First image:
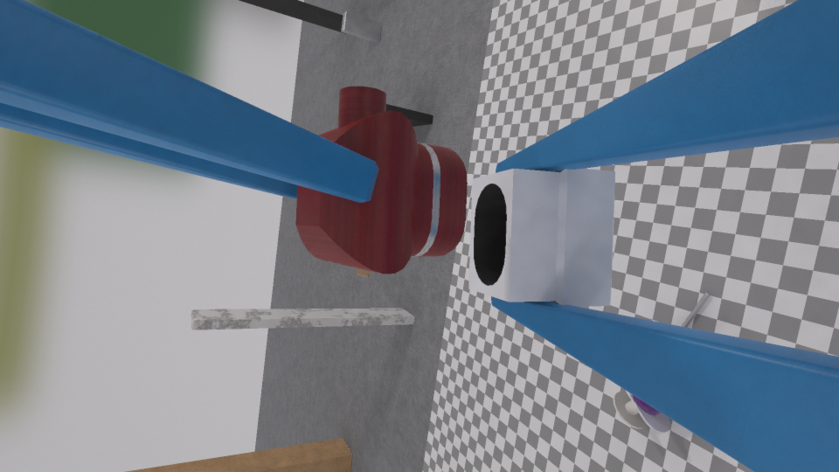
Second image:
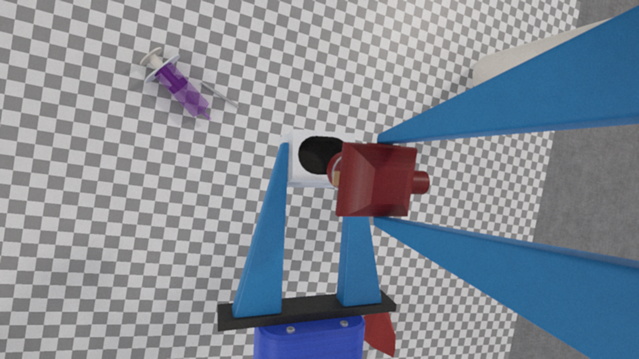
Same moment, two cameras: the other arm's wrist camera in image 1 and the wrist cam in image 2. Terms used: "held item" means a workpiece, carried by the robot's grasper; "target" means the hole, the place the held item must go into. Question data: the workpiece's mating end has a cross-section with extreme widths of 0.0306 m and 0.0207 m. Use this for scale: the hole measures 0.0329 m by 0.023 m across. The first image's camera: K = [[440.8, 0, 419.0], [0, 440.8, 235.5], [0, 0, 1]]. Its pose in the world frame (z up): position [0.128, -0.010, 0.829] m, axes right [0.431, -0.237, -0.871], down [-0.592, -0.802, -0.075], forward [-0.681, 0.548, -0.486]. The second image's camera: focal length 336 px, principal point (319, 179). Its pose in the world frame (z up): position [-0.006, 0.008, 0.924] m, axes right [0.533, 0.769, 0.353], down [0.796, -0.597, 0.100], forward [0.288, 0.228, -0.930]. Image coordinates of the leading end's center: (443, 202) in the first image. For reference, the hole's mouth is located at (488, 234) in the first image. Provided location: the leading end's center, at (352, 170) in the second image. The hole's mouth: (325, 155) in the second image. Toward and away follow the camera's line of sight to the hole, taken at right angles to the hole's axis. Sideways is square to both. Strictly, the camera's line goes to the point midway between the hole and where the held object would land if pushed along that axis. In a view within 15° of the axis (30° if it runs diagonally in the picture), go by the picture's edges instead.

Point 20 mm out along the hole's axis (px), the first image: (430, 232)
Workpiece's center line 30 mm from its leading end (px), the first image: (347, 194)
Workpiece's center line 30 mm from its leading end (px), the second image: (378, 182)
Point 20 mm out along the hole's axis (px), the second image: (337, 148)
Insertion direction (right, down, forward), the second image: [-0.31, 0.11, 0.94]
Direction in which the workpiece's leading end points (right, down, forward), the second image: [-0.30, -0.20, 0.93]
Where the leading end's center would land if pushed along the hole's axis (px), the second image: (339, 175)
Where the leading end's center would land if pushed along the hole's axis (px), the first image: (506, 206)
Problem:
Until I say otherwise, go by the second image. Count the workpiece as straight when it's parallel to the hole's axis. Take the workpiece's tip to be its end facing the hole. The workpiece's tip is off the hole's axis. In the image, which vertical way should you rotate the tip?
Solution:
Down
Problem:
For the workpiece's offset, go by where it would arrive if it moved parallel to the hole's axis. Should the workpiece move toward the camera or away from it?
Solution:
toward
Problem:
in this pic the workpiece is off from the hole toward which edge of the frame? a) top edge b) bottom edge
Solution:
b
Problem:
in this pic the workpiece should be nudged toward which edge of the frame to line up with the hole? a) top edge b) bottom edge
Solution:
a
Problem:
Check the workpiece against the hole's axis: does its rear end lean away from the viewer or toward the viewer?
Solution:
Toward
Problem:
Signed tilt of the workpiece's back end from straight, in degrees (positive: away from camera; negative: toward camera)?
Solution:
-7°
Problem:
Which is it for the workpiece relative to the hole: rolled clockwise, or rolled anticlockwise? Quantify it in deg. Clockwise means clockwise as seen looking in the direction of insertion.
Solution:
Clockwise, 1°
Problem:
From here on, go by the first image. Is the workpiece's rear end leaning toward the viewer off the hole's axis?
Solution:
Yes
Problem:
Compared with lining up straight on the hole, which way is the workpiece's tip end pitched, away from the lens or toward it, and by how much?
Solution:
Away from the lens, 18°
